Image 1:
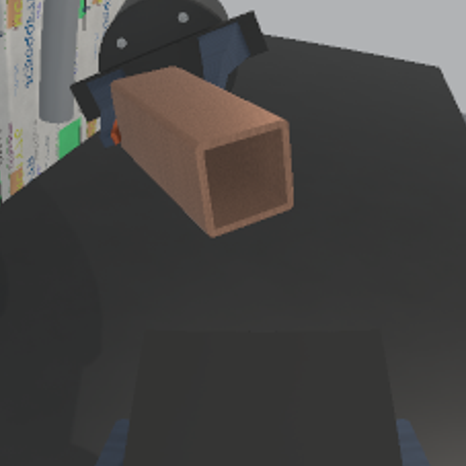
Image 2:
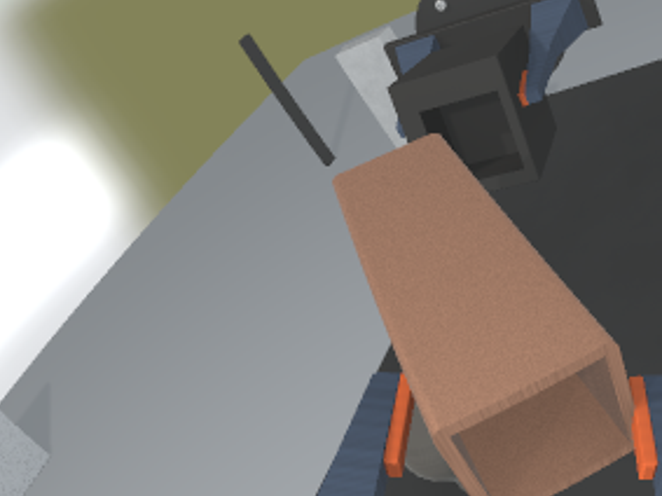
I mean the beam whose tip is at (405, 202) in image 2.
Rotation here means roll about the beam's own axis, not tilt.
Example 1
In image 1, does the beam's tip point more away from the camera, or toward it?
Toward
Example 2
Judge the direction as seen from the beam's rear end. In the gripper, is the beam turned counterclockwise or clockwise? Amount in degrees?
Counterclockwise, 17°
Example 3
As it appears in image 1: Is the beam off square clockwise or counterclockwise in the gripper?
Clockwise
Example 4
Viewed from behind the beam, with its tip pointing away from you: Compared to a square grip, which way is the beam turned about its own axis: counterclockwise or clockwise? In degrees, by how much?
Counterclockwise, 17°
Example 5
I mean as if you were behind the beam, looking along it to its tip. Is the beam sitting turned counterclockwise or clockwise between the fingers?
Counterclockwise
